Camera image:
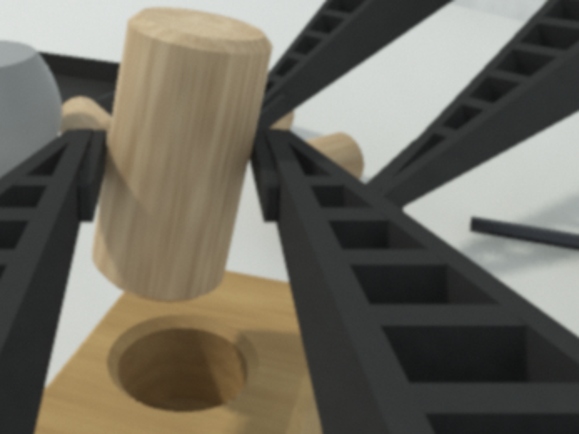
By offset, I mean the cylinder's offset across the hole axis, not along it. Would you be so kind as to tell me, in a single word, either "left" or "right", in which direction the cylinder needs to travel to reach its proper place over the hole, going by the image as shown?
right

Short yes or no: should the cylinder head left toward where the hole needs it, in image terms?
No

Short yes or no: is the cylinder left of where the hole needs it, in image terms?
Yes

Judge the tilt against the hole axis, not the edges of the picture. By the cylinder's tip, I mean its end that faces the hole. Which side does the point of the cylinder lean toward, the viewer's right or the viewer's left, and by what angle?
The viewer's left, 9.7°
